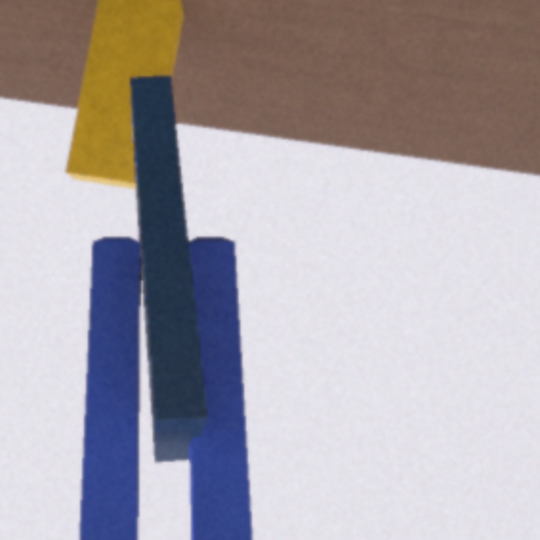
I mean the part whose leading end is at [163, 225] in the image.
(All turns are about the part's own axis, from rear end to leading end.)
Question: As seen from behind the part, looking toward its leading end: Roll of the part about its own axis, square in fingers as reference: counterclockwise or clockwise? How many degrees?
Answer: 4° clockwise

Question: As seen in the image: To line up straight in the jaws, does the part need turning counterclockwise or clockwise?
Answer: Clockwise
